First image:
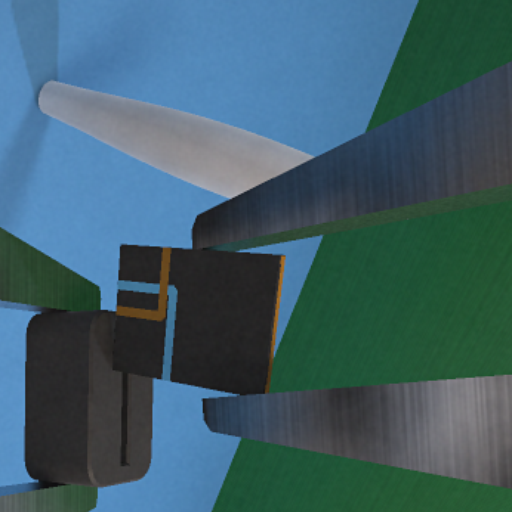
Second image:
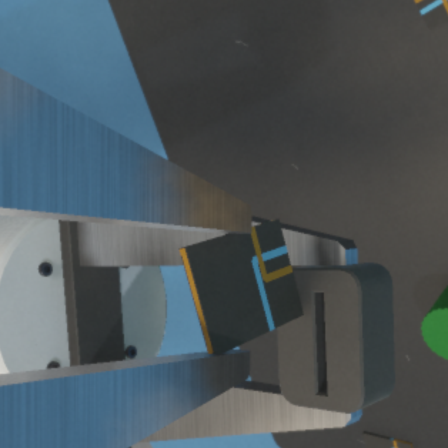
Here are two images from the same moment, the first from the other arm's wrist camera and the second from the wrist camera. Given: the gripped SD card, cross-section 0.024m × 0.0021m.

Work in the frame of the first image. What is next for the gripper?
Swing the gripped SD card's rear end 9° up in the image and 3° away from the camera, pivoting on its leading end. Turn it 8° clockwise, as seen from its rear end. Move the gripped SD card 19 mm down in the image and 6 mm away from the camera. Then push it straight in.
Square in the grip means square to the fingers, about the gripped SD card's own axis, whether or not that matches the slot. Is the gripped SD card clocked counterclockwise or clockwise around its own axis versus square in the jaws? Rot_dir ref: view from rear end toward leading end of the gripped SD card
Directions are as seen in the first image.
Counterclockwise
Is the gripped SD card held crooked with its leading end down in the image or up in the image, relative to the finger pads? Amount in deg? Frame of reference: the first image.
14° up
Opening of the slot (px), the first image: [126, 403]
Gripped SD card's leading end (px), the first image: [118, 308]
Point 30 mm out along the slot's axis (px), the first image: [269, 407]
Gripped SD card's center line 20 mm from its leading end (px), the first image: [210, 320]
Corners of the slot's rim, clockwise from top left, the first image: [124, 342], [131, 342], [128, 462], [122, 463]
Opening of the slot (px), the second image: [319, 343]
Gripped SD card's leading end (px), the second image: [288, 267]
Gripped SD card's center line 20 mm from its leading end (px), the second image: [234, 288]
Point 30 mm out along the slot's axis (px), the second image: [241, 366]
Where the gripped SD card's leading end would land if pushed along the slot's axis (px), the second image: [293, 266]
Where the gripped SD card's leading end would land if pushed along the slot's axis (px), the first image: [110, 308]
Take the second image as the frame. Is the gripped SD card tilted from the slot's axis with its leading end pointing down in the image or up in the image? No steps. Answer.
Up
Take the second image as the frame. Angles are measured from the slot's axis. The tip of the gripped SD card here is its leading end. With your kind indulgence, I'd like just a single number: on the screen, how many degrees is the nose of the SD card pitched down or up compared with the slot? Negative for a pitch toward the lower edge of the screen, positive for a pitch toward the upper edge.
+8°
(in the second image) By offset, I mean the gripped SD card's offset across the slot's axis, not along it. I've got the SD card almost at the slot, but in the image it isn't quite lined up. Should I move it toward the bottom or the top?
bottom
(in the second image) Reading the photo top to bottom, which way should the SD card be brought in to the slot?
Toward the bottom
